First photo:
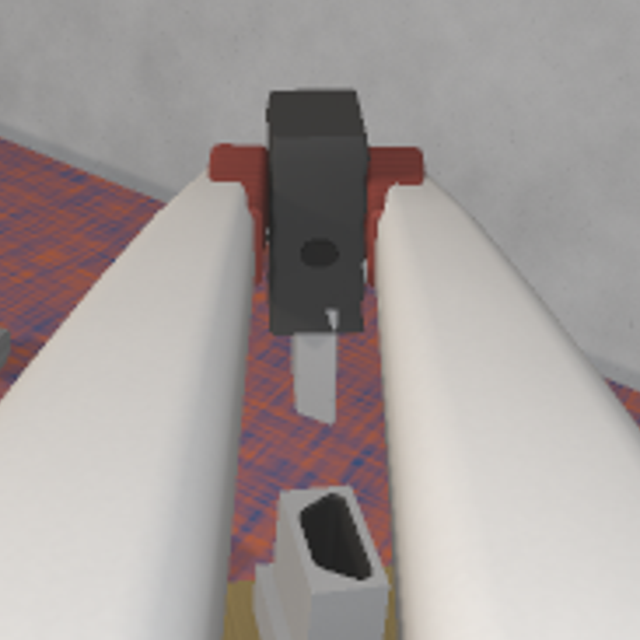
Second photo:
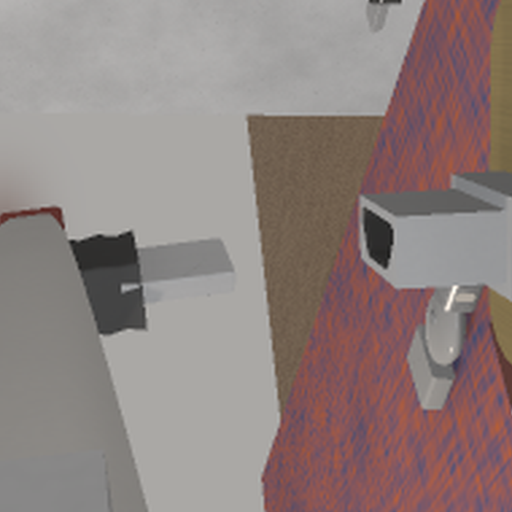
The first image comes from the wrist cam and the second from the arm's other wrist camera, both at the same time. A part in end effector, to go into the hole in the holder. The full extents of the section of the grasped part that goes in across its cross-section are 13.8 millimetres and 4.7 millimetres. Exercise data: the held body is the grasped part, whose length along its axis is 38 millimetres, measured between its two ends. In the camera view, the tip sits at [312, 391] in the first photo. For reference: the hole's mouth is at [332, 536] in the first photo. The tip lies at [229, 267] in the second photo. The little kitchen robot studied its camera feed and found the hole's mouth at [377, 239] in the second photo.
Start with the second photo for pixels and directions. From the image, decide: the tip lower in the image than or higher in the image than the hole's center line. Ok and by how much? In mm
2.9 mm lower

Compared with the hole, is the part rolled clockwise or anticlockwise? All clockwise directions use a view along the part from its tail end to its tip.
clockwise

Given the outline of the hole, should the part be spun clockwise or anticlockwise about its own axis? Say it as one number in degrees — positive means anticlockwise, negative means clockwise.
+9

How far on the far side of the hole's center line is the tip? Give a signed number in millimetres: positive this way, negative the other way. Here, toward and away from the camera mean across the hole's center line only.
+3.5

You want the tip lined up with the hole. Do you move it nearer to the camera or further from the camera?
nearer

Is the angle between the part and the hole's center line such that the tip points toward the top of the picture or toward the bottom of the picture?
up

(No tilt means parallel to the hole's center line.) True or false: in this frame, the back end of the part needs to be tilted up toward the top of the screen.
True
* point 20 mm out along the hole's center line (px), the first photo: [345, 408]
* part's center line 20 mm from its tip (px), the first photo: [314, 253]
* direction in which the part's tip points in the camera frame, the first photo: [-0.01, 0.91, 0.40]
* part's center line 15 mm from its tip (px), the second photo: [128, 280]
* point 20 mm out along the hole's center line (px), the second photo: [236, 247]
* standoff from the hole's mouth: 20.8 mm
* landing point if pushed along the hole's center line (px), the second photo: [372, 259]
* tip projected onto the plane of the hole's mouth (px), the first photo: [300, 524]

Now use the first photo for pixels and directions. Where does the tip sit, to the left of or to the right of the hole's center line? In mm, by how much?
4.3 mm left

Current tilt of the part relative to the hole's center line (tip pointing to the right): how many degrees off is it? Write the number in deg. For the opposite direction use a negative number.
+4

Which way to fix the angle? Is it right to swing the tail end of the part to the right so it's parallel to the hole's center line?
yes
